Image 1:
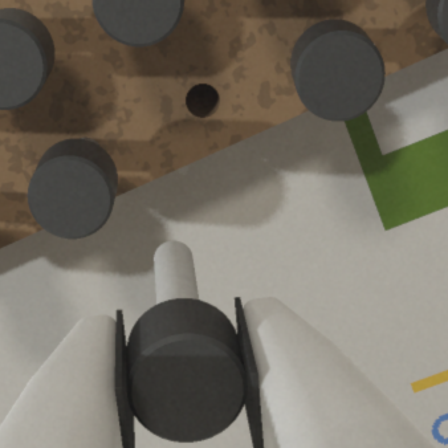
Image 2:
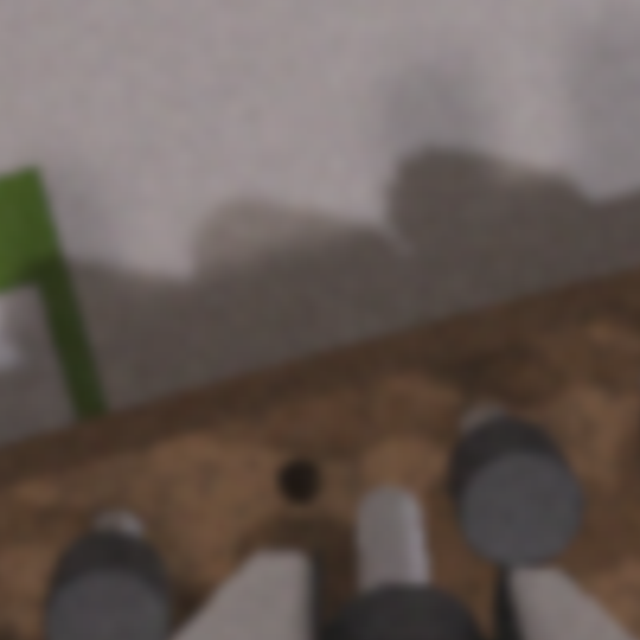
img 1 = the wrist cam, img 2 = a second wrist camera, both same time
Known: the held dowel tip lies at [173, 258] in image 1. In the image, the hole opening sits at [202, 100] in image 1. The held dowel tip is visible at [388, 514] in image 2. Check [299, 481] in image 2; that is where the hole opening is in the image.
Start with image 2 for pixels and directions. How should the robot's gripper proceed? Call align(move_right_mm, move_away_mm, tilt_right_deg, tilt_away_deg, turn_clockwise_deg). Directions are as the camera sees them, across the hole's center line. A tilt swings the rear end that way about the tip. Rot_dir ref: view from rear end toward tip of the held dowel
align(-7.7, 10.0, 3, 1, 0)
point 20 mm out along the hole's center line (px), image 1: [202, 131]
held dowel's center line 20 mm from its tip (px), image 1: [179, 315]
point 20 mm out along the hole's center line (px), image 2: [309, 549]
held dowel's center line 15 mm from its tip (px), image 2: [394, 580]
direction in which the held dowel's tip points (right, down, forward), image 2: [-0.05, -0.41, 0.91]
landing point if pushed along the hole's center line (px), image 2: [352, 380]
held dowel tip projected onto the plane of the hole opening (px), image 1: [179, 174]
